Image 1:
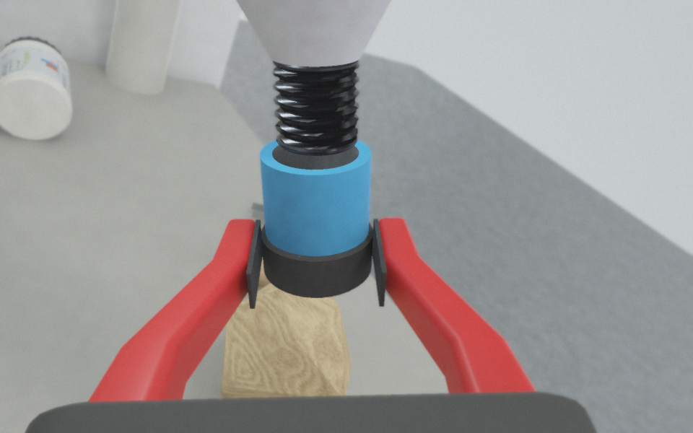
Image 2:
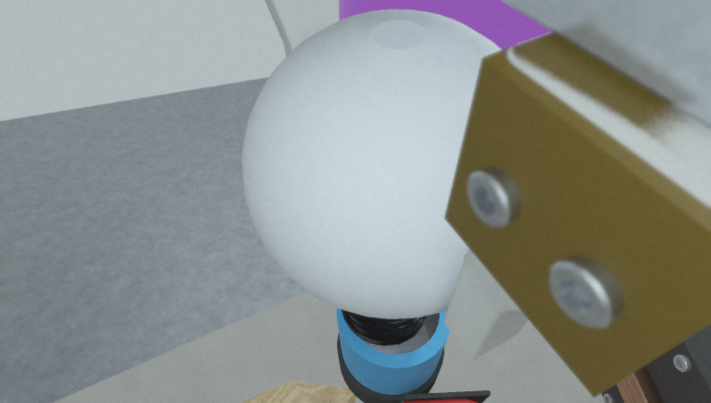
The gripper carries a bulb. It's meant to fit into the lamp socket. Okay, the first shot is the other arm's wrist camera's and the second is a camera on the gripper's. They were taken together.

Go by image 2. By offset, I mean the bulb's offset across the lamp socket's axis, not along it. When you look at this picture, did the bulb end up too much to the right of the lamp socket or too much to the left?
left
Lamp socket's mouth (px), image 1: [315, 152]
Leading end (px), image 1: [317, 141]
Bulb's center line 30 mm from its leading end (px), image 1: [315, 41]
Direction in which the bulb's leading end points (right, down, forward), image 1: [-0.01, 0.88, 0.48]
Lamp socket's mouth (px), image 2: [394, 308]
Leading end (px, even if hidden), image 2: [383, 304]
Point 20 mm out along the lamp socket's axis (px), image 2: [397, 275]
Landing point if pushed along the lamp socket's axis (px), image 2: [383, 307]
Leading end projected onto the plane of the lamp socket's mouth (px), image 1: [317, 148]
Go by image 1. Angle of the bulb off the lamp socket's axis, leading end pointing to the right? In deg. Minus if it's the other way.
0
